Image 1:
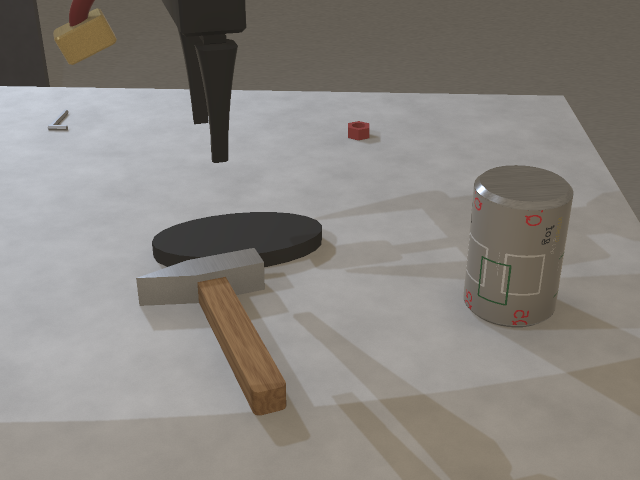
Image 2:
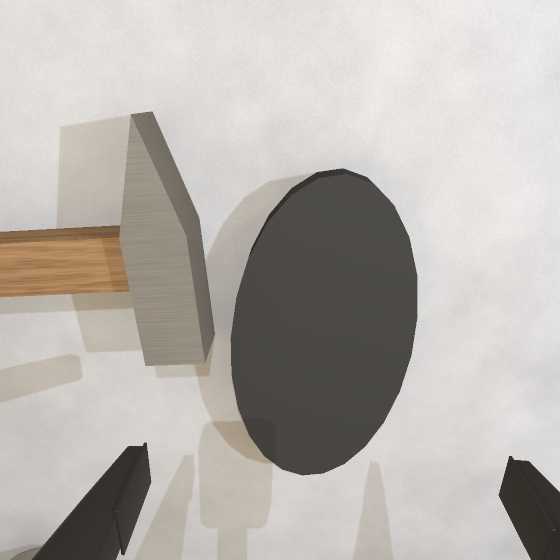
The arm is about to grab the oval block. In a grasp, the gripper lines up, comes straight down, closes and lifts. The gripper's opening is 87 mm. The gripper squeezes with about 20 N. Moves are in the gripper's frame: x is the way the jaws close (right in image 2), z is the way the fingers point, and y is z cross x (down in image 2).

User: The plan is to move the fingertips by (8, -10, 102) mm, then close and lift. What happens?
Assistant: It's held firmly, and lifts cleanly.
